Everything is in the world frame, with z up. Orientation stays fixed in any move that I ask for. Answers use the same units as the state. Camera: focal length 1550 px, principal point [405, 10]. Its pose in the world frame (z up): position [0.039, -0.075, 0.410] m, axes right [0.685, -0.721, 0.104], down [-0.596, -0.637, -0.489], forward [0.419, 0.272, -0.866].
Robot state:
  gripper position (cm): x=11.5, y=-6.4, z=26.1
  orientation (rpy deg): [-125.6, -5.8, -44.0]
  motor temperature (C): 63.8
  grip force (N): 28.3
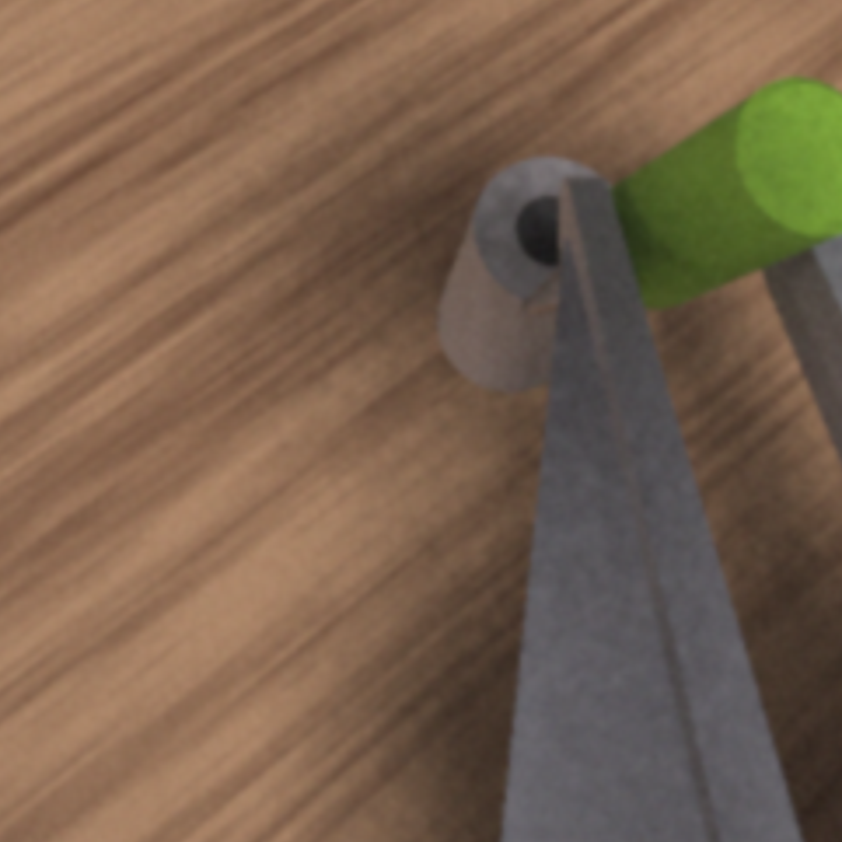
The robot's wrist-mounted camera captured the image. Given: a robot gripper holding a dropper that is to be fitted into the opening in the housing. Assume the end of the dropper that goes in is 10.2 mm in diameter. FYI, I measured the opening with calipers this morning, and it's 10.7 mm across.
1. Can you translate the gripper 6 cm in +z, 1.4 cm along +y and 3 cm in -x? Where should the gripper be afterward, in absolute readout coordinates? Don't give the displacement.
x=8.5, y=-5.0, z=32.1

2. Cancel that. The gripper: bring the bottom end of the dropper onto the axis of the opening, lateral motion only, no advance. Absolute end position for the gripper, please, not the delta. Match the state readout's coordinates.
x=12.8, y=-5.9, z=26.1

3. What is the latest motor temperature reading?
63.8 C
